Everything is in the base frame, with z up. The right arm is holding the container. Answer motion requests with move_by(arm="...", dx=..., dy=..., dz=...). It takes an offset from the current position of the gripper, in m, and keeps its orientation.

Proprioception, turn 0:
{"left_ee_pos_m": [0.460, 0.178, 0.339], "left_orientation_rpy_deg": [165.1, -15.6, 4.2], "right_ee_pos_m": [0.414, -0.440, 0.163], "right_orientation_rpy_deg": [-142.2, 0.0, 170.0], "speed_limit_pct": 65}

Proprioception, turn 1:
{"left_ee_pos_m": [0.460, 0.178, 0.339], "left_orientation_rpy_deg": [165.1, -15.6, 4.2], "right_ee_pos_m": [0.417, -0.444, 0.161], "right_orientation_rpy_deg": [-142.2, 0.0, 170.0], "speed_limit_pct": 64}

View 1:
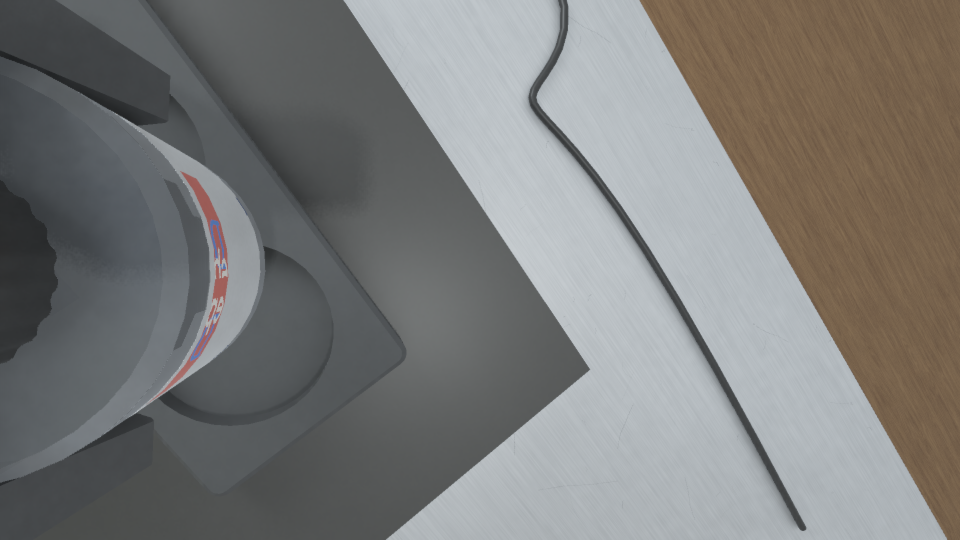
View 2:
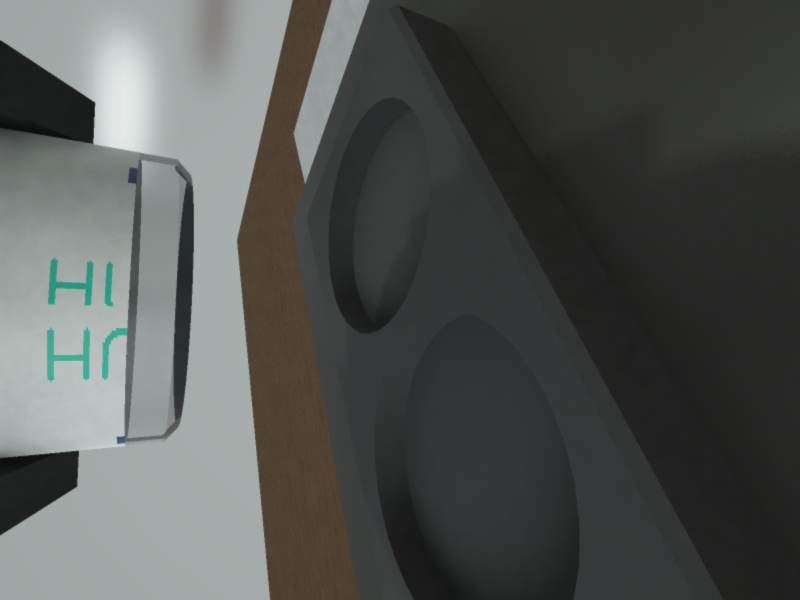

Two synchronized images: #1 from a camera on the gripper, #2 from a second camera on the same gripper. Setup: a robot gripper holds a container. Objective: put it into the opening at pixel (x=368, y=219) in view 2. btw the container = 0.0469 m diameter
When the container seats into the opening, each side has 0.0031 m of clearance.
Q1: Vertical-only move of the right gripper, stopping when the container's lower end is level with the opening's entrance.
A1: move_by(arm="right", dx=0.000, dy=0.000, dz=-0.039)
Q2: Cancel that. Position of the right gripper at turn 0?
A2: [0.414, -0.440, 0.163]
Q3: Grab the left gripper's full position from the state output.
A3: [0.460, 0.178, 0.339]
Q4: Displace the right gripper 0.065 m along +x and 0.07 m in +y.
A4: move_by(arm="right", dx=0.065, dy=0.070, dz=0.000)
